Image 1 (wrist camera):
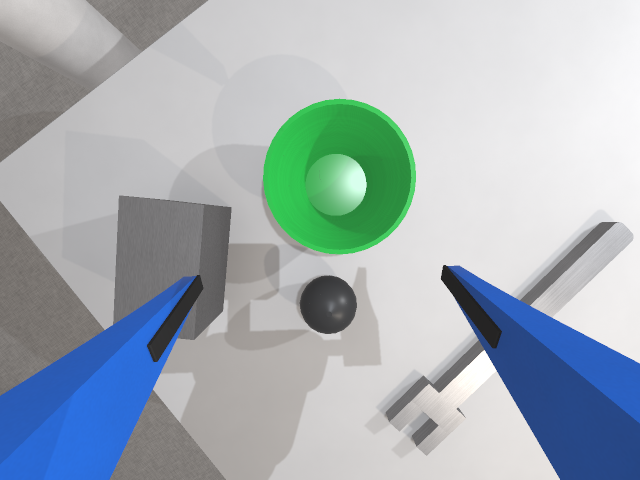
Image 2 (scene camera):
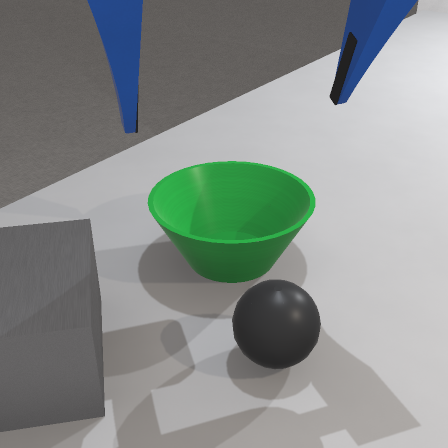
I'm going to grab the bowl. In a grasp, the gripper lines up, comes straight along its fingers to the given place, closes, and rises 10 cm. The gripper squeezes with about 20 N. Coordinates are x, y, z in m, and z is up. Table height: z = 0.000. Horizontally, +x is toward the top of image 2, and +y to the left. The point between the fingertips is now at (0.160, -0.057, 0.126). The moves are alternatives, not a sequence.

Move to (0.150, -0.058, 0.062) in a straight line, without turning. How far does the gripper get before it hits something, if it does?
All the way

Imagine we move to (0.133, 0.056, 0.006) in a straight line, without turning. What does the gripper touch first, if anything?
The solid steel block

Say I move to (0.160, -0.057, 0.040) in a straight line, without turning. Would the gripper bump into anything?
No
